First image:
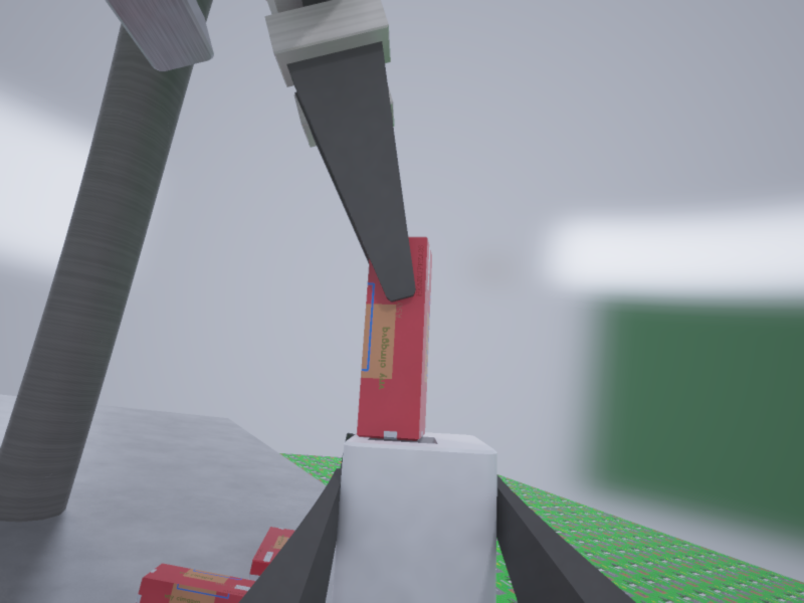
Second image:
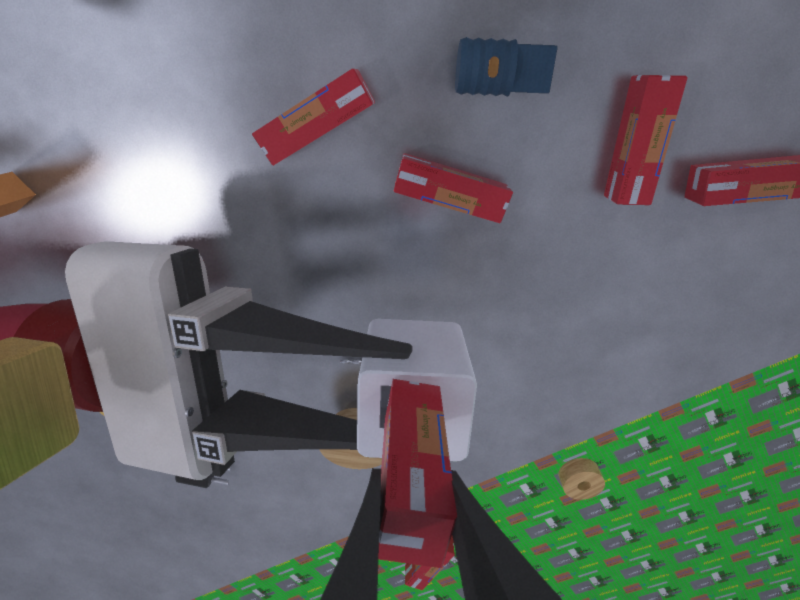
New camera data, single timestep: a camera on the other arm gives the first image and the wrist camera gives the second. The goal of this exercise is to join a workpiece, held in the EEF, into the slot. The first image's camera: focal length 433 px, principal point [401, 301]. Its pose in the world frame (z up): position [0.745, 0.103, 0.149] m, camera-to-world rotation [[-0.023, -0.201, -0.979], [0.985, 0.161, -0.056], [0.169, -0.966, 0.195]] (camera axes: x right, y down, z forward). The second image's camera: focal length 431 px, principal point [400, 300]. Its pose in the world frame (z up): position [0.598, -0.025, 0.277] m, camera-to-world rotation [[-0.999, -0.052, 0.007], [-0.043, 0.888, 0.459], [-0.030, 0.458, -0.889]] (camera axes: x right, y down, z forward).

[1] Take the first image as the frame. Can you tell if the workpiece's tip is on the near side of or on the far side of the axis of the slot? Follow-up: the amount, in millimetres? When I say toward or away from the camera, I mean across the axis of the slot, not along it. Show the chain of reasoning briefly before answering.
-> The first image: tip at [392, 436], slot at [403, 438]
The second image: tip at [412, 401], slot at [405, 408]
Let g be the gap along the axis, d the offset away from the first image's camera, and s the offset to the right in the first image
s ≈ -3.7 mm
In the first image it looks 0.4 mm out along the axis: 1.0 g + 0.1 d = 0.4
In the second image it looks 2.9 mm across the axis (right is positive): 1.0 d - 0.02 s = 2.9
Solving: g = 0.1 mm, d = 2.8 mm
Final answer: Far side, 2.8 mm

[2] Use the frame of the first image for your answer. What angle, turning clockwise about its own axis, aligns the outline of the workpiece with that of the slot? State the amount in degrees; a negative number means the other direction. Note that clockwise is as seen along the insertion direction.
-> -7

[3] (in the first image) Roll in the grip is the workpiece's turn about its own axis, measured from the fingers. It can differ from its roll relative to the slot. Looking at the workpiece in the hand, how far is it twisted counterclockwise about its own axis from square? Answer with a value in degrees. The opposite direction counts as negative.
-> -7

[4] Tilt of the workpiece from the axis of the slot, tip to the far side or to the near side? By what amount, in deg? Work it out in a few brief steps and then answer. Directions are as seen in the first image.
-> If it were straight, the workpiece would be seen about 85° from end-on
It's seen about 85° from end-on
Its rear end leans 85 - 85 = 0°
Final answer: 0°
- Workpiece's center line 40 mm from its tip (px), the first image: [399, 320]
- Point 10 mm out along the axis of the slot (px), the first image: [404, 407]
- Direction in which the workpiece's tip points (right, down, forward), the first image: [-0.05, 0.98, -0.21]
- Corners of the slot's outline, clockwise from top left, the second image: [380, 385], [432, 387], [428, 430], [379, 428]
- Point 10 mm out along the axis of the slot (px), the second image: [405, 422]
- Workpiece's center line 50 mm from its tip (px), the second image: [413, 490]
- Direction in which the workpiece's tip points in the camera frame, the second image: [0.02, -0.35, 0.94]
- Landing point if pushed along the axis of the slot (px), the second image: [412, 401]
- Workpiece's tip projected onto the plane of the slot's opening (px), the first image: [392, 437]

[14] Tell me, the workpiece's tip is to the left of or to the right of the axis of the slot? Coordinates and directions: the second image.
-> Right

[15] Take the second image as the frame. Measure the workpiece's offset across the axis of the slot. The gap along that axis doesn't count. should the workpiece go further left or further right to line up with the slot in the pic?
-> further left
